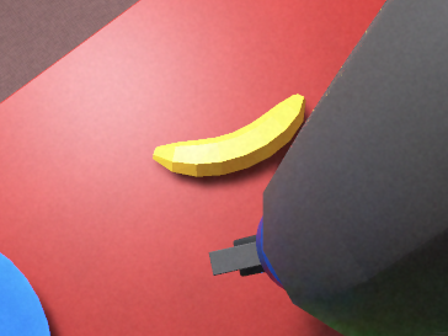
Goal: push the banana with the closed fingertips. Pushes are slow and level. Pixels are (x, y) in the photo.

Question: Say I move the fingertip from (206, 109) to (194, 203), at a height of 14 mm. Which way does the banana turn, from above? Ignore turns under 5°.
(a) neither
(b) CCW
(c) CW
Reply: b
